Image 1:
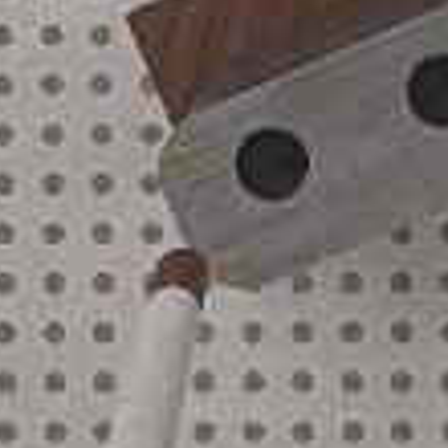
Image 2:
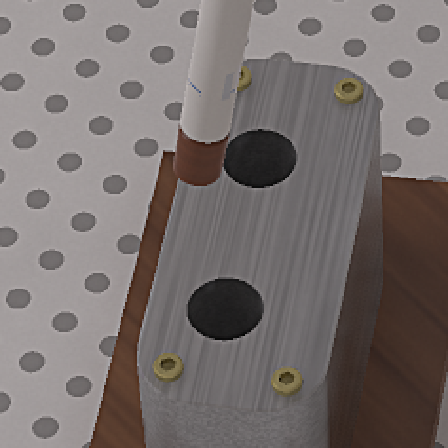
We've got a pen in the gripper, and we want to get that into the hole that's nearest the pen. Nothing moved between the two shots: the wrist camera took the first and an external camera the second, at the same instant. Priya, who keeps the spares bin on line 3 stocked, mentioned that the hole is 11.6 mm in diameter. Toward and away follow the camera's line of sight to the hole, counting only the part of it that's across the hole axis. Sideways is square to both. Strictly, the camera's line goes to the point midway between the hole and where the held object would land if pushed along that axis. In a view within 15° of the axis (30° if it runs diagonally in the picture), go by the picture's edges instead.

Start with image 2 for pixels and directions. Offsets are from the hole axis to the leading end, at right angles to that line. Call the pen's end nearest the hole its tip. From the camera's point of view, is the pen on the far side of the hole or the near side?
The near side
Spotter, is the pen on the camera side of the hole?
Yes
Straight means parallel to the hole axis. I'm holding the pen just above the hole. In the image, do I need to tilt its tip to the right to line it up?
Yes
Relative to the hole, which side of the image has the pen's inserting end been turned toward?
Left
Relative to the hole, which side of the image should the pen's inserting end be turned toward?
Right
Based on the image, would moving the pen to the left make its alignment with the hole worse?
Yes
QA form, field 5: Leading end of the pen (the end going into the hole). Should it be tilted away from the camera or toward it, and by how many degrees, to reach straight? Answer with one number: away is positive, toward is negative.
3°
